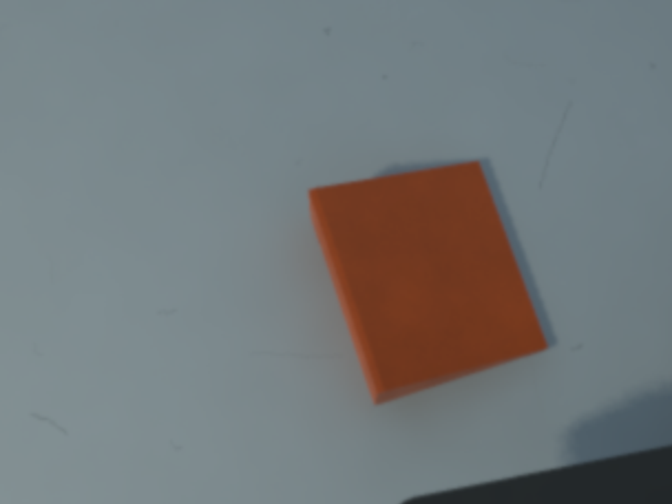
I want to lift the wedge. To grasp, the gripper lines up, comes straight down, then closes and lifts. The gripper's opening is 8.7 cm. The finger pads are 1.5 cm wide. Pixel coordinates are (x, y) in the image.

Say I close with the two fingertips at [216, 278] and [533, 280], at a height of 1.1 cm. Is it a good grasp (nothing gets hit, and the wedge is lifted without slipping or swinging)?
No
